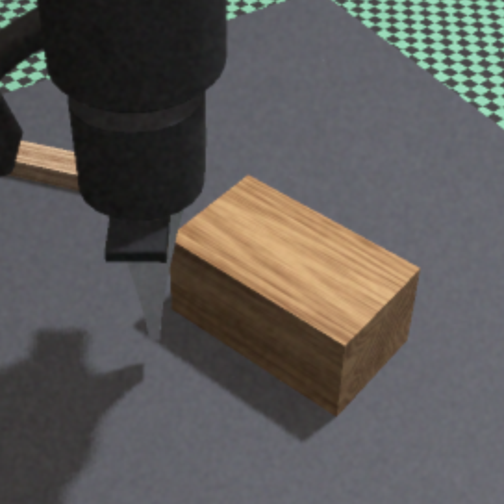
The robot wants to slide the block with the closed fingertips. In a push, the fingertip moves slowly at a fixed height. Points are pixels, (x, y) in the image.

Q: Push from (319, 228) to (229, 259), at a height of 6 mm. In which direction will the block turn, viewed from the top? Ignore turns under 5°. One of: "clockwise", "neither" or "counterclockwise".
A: counterclockwise
